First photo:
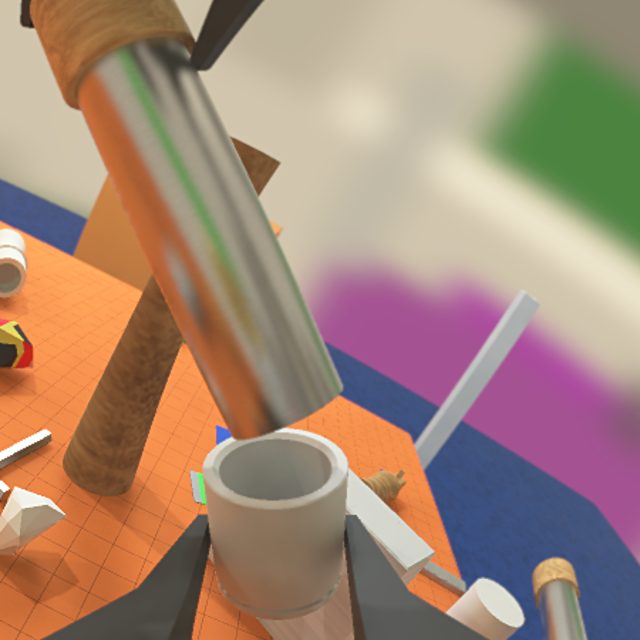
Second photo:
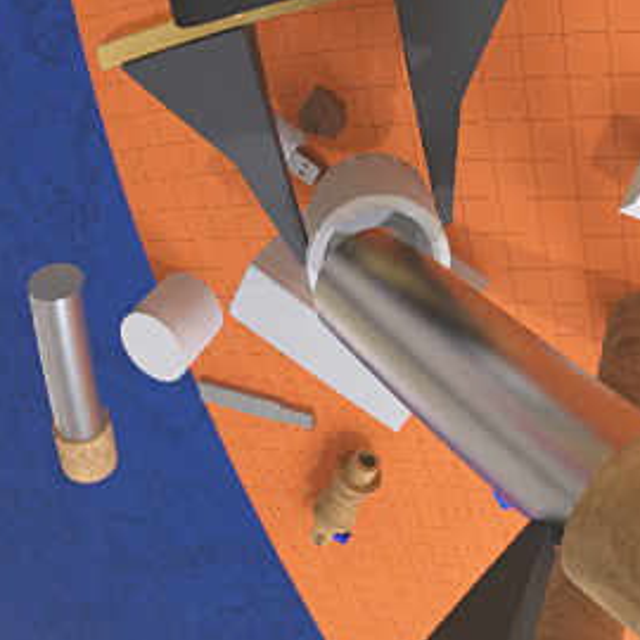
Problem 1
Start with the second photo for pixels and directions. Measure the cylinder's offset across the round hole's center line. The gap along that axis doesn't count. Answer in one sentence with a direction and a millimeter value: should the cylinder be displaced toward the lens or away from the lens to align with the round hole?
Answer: It should be displaced 2.9 mm away from the lens.
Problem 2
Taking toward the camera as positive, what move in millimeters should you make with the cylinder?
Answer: -2.9 mm
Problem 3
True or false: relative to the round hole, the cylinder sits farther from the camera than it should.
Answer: False
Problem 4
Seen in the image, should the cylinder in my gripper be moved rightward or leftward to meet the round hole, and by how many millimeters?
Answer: Rightward, 3.5 mm
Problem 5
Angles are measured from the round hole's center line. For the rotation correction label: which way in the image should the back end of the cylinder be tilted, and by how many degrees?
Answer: Left, 25.2°
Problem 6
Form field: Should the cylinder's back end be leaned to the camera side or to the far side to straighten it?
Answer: The back end should be leaned 8.8° to the camera side.
